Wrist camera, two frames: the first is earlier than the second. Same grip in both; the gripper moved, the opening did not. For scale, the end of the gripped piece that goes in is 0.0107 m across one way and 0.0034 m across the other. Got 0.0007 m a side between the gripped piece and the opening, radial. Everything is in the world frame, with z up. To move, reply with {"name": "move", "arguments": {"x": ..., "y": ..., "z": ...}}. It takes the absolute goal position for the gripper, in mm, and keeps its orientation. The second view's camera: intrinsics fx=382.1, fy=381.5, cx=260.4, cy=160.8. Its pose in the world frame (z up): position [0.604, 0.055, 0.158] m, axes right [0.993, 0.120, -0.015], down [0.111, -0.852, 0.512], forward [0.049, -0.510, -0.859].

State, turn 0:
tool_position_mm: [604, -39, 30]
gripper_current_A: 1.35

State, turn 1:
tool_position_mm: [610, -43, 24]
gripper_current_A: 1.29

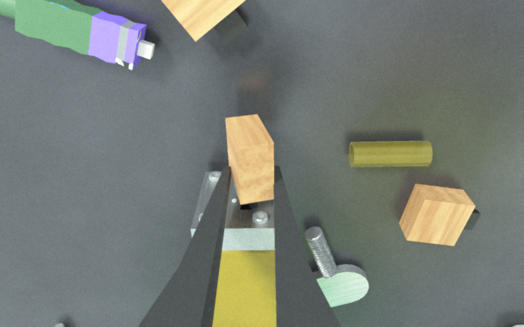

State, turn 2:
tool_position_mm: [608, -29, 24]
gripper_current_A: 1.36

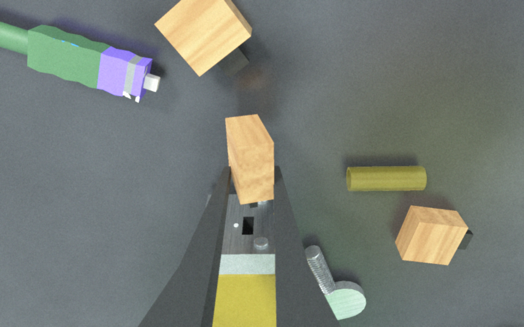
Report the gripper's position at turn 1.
[610, -43, 24]
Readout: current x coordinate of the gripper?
608 mm
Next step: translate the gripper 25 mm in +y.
{"name": "move", "arguments": {"x": 608, "y": -4, "z": 24}}
